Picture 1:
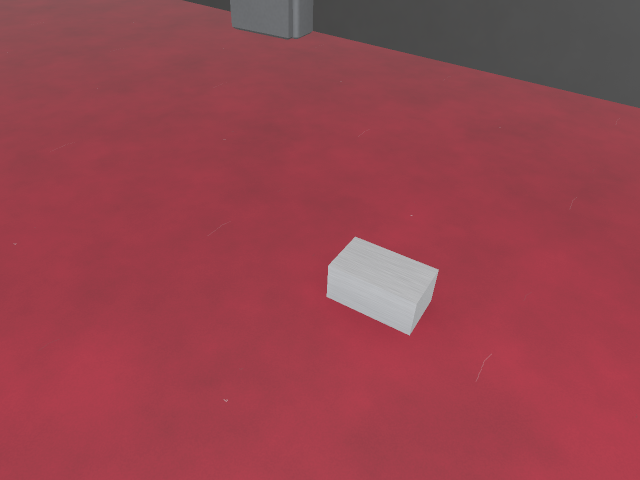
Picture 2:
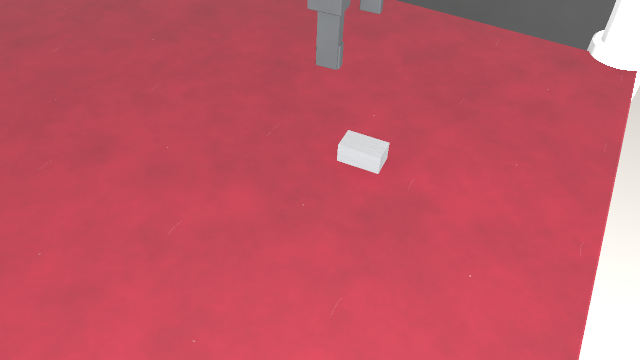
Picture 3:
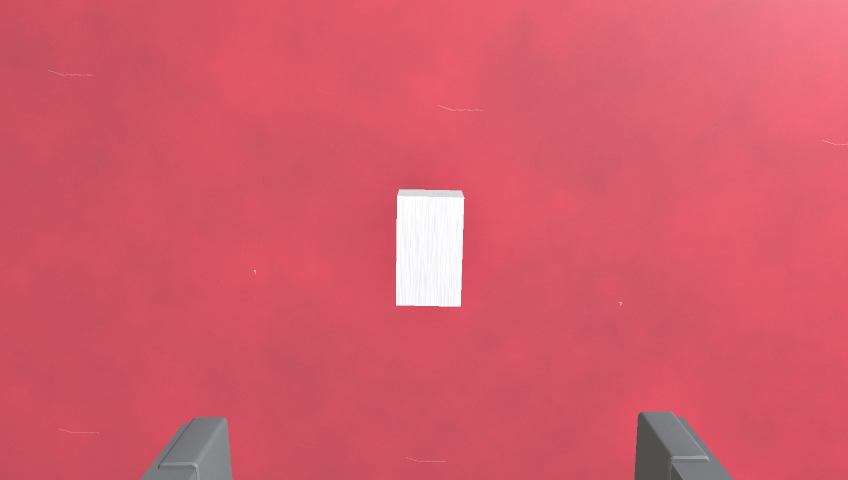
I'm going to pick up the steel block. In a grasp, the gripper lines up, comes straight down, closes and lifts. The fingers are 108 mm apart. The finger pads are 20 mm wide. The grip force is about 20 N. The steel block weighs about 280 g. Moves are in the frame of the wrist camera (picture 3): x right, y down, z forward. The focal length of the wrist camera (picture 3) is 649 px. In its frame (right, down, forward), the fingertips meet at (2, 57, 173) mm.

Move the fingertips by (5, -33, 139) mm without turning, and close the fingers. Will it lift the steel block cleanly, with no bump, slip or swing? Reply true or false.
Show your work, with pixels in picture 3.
Open fingertips: (326, 290) and (550, 287)
Their height above the table: 9 mm
Way in: clear.
The fingers overlap it by 15 mm from their tips.
Width at the pads: 29 mm
Once gripped, the pads press on it head-on.
Weight: about 280 g
Center of mass: (429, 246), 21 mm horizontally from the middle of where it's gripped
The pads can hold that.
Answer: true
